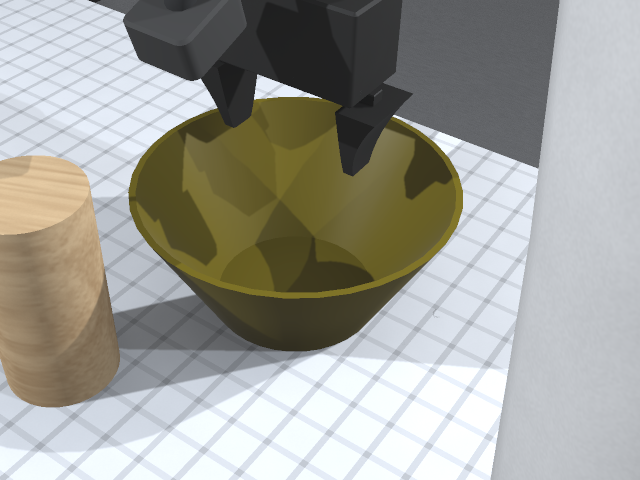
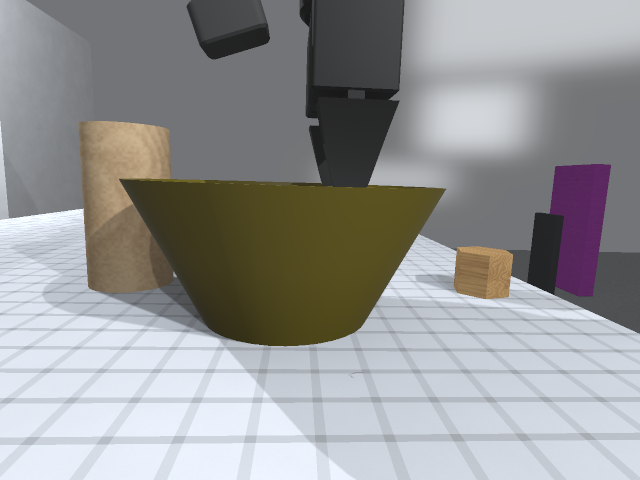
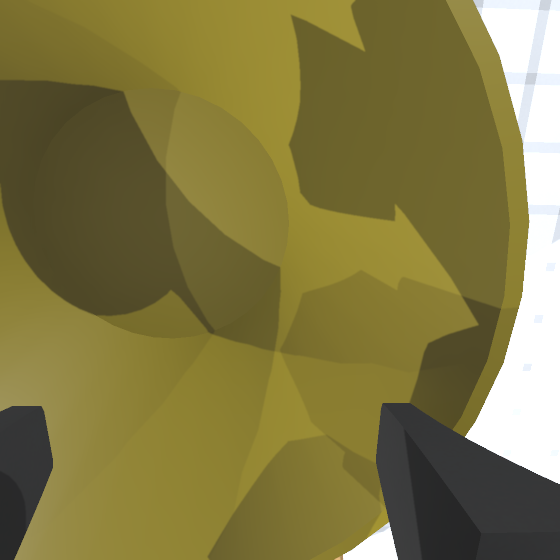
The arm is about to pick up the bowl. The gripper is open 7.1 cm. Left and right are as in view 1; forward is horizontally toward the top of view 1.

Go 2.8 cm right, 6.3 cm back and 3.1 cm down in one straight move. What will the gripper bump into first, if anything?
The bowl
